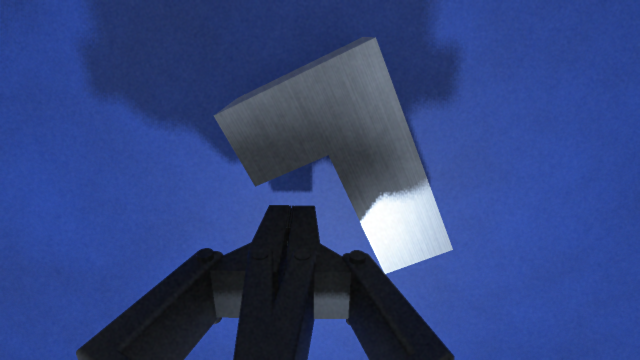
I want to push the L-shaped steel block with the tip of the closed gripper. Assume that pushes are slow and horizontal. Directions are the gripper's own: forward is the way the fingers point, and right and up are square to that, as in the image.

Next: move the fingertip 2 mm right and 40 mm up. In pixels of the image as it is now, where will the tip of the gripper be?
(296, 120)

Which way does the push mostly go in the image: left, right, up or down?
up

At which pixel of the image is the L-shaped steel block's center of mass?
(350, 148)

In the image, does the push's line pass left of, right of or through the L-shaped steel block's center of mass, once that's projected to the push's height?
Left of it

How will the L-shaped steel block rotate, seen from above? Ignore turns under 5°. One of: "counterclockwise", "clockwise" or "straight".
clockwise
